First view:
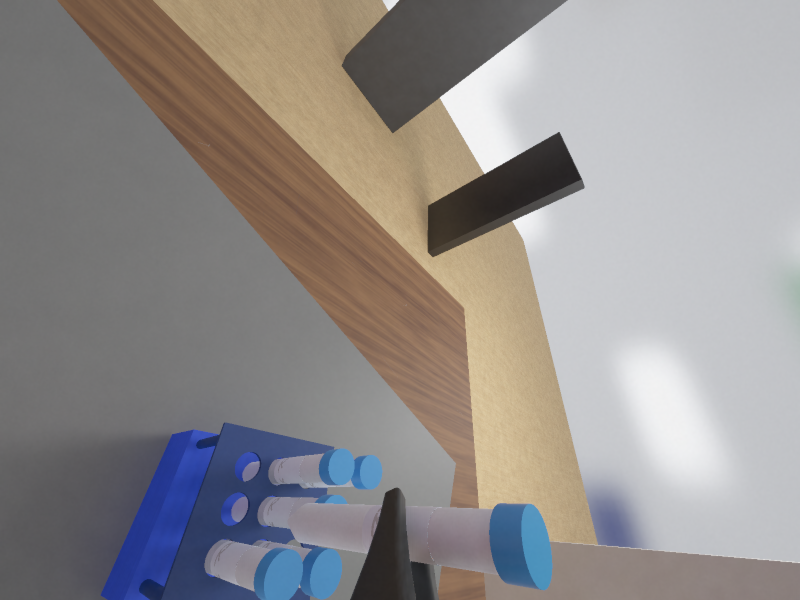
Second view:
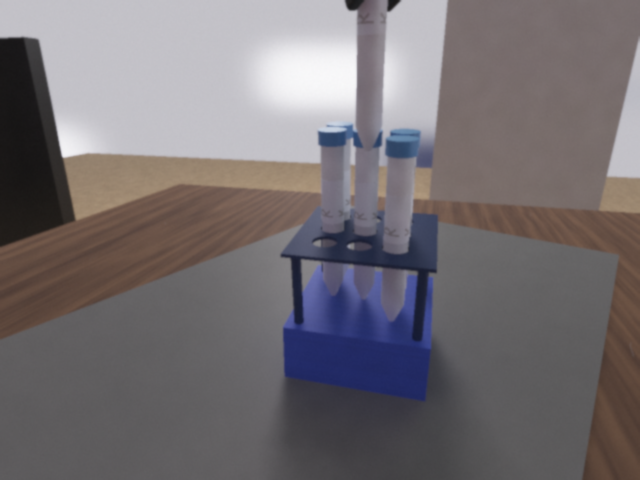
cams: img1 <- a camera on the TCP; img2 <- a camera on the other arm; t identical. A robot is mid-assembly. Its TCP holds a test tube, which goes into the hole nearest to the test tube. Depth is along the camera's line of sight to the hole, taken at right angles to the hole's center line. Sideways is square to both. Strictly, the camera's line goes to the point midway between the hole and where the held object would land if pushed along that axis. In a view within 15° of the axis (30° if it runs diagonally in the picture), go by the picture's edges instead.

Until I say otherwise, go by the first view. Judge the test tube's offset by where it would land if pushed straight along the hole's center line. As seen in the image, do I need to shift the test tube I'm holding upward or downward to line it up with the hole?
upward

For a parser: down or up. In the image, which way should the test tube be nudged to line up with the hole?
up

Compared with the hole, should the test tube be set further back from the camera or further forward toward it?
Further forward
